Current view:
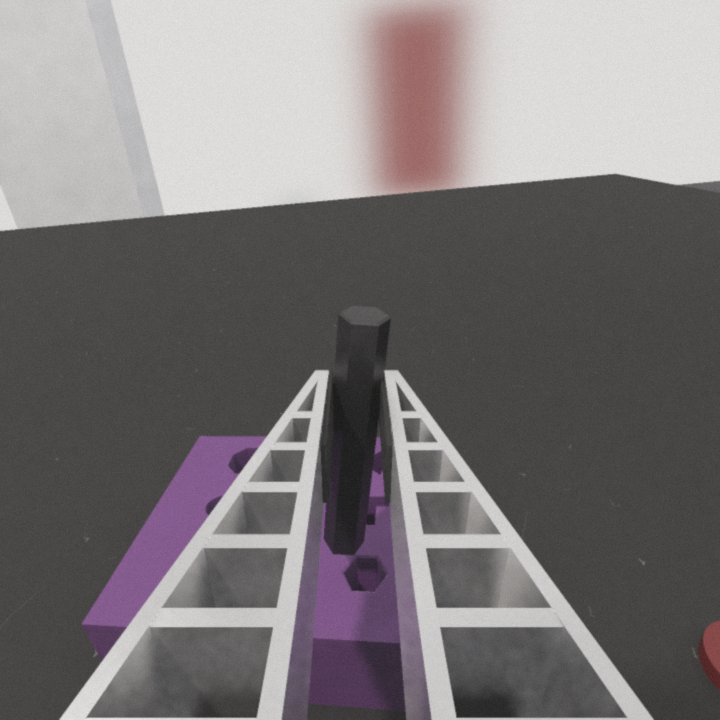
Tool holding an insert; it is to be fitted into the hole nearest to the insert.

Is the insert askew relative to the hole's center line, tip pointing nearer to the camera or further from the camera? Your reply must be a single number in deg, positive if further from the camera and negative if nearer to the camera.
0
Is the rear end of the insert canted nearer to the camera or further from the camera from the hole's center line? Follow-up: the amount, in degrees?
0 degrees
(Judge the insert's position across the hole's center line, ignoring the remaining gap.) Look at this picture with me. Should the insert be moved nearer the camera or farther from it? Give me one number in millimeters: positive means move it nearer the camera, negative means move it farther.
+2 mm
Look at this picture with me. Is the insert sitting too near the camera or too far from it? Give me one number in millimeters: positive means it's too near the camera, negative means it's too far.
-2 mm
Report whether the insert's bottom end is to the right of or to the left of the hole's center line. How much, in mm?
Left, 6 mm
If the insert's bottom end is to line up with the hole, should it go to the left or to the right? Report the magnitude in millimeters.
Right, 6 mm
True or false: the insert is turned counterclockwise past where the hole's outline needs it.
True
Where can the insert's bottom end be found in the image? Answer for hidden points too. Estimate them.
(343, 541)
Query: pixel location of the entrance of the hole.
(364, 572)
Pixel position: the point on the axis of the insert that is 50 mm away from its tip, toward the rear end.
(356, 406)
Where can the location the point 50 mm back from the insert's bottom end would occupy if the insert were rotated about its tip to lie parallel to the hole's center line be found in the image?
(328, 408)
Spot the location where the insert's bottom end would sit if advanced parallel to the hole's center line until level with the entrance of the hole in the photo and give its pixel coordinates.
(346, 569)
